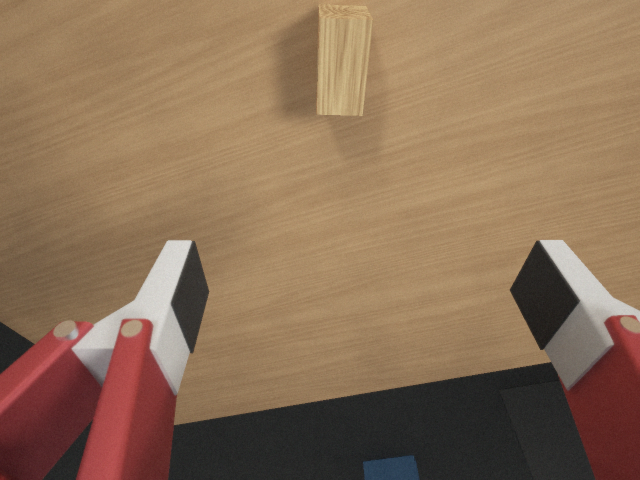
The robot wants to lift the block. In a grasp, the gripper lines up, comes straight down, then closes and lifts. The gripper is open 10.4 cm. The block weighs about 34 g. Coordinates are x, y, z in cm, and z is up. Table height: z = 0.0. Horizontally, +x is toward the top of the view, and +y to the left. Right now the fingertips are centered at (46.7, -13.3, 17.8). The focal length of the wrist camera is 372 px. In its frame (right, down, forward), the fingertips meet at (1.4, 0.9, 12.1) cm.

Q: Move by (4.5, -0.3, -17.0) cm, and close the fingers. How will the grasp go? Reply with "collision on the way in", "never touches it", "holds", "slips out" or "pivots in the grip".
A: holds

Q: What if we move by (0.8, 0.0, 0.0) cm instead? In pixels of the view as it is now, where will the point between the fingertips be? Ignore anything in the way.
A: (365, 250)

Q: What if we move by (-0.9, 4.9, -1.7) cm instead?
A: (227, 254)

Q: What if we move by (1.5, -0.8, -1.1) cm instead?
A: (390, 209)
